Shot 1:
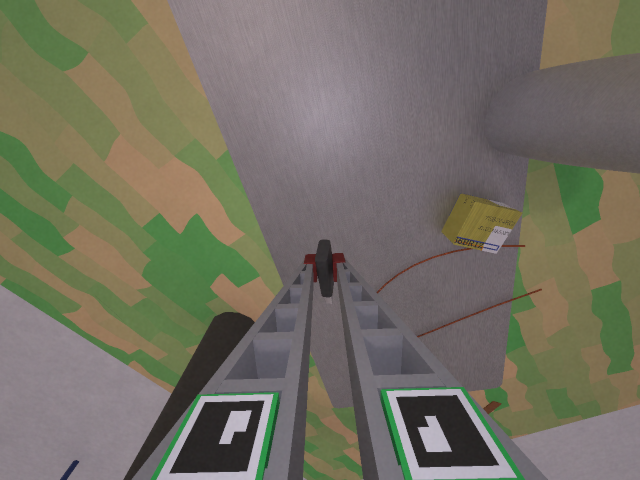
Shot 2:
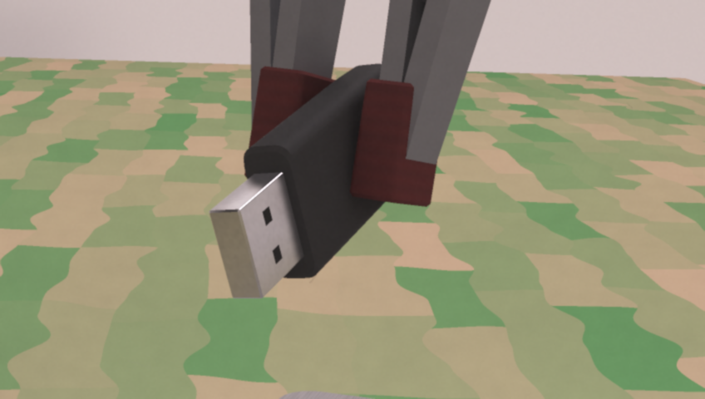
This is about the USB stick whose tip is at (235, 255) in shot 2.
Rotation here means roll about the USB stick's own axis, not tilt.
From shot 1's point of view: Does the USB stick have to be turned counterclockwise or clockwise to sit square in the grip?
Counterclockwise
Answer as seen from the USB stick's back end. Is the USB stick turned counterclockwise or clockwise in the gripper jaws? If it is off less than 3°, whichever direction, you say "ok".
Clockwise
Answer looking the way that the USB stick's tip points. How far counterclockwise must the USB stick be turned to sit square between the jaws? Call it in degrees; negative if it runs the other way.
+10
